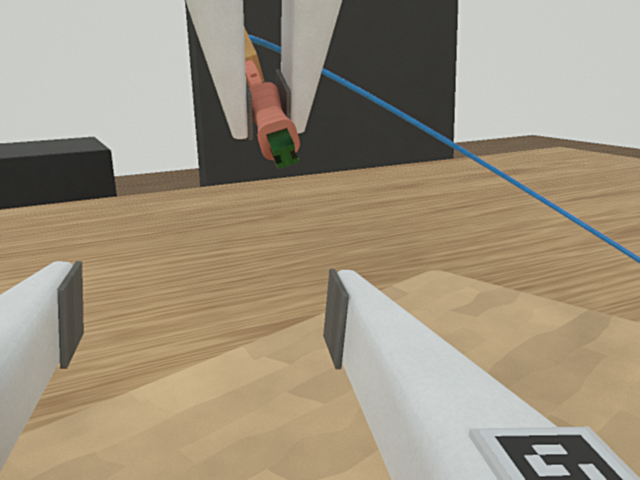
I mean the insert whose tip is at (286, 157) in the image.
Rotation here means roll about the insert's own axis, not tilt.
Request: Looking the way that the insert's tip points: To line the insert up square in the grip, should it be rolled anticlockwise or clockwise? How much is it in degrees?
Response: 14° anticlockwise
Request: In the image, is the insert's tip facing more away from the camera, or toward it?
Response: toward
